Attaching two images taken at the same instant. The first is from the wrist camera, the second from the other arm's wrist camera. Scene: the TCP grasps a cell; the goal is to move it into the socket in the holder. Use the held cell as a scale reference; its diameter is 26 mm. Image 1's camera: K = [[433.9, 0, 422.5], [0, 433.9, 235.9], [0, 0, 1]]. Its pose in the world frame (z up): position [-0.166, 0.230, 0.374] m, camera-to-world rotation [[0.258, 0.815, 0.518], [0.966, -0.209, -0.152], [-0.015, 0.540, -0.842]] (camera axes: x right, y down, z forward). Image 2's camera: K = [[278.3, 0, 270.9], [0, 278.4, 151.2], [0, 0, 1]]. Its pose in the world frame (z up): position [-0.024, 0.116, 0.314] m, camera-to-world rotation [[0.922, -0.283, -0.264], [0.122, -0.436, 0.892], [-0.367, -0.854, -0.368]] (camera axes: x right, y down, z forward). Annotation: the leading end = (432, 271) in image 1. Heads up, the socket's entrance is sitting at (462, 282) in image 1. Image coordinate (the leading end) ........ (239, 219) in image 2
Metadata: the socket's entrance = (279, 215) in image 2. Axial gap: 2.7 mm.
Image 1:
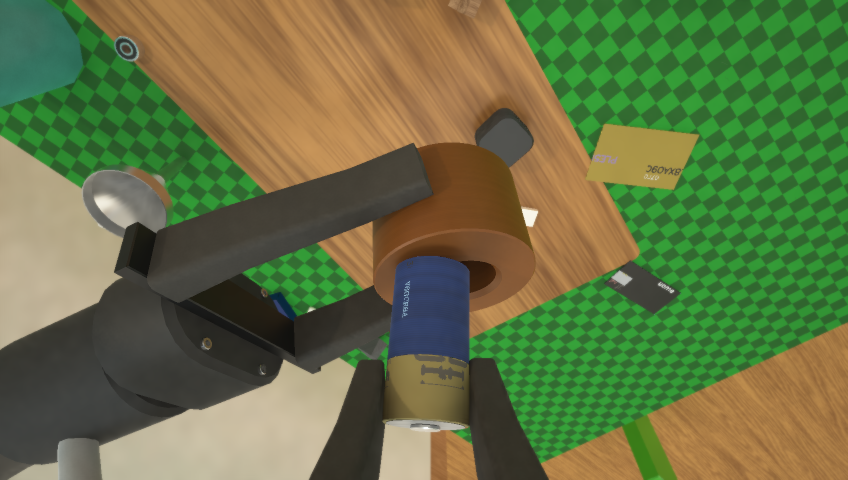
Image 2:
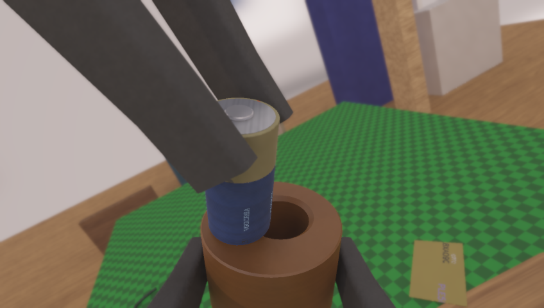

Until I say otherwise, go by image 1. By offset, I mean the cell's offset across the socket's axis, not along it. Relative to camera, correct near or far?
Far
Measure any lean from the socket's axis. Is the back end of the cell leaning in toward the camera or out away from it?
away
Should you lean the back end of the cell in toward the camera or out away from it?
toward
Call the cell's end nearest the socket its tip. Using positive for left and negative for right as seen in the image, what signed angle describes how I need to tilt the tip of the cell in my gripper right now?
8°
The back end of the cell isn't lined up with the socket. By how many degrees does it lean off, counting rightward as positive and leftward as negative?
-8°
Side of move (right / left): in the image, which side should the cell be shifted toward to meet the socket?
Right
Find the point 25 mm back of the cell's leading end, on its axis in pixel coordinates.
(429, 341)
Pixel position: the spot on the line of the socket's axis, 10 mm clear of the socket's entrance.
(466, 305)
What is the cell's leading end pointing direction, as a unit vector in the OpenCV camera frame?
[0.05, -0.87, 0.49]
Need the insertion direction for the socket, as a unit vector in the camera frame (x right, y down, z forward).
[-0.08, -0.80, 0.59]
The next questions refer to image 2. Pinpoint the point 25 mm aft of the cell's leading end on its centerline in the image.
(239, 174)
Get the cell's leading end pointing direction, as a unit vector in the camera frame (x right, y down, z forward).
[-0.06, 0.81, 0.58]
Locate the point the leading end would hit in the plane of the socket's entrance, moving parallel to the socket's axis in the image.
(240, 224)
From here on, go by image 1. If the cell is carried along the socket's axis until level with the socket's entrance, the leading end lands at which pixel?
(431, 265)
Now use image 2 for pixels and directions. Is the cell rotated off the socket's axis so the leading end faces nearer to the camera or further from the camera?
Further
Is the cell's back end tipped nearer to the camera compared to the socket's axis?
Yes
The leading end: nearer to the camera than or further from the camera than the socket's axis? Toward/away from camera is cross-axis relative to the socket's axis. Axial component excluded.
Nearer
